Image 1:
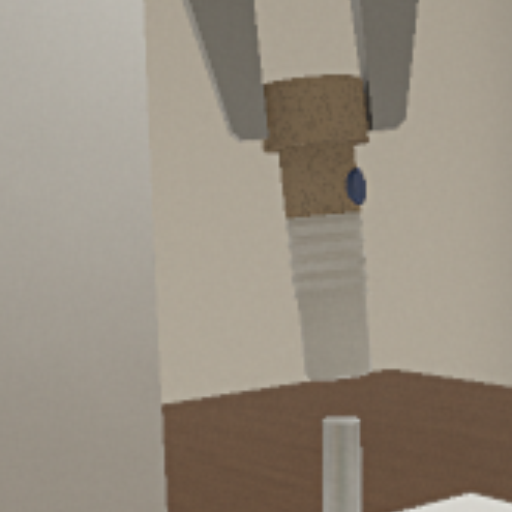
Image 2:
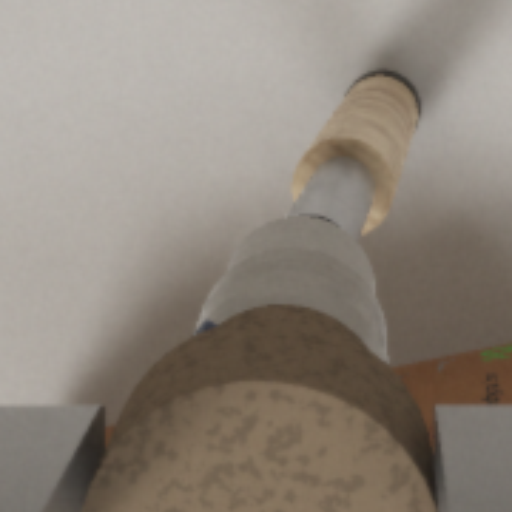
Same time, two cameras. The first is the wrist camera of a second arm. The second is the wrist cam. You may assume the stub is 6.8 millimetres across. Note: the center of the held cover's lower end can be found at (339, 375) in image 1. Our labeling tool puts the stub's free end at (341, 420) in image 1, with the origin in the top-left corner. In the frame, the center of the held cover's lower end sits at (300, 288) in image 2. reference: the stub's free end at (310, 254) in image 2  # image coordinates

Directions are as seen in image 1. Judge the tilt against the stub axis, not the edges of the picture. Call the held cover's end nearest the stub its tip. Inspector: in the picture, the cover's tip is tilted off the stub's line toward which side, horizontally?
Right
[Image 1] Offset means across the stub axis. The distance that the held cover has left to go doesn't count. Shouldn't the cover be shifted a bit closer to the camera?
Yes
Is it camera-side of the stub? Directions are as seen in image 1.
No.
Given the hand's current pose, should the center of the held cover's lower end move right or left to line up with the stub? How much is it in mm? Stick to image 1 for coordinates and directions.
0.2 mm right
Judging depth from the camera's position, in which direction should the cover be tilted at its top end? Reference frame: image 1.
Toward the camera's position
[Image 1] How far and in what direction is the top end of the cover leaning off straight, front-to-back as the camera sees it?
2° away from the camera
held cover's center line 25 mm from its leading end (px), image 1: (325, 233)
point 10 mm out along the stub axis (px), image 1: (340, 363)
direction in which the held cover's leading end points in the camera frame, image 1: [0.11, 0.96, 0.24]
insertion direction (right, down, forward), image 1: [0.04, 0.96, 0.28]
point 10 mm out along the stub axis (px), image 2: (297, 279)
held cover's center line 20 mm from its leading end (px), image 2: (288, 365)
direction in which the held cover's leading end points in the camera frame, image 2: [0.00, -0.21, 0.98]
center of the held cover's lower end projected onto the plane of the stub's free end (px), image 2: (309, 268)
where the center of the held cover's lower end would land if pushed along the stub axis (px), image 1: (339, 419)
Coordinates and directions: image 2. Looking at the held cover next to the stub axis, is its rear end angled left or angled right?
right
